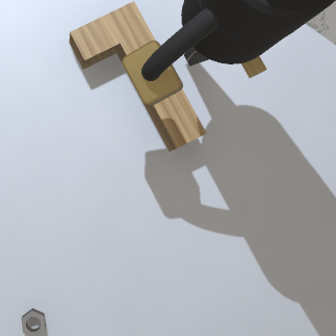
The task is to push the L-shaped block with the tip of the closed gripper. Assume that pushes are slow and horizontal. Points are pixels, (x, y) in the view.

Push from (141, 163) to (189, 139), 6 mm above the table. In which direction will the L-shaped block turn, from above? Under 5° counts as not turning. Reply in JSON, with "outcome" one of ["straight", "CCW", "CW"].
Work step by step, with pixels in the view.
In the view, it goes mostly right.
The center of mass is at (139, 70).
The push's line passes below the center of mass.
Pushing right, below the center of mass, turns it counterclockwise.
Answer: {"outcome": "CCW"}
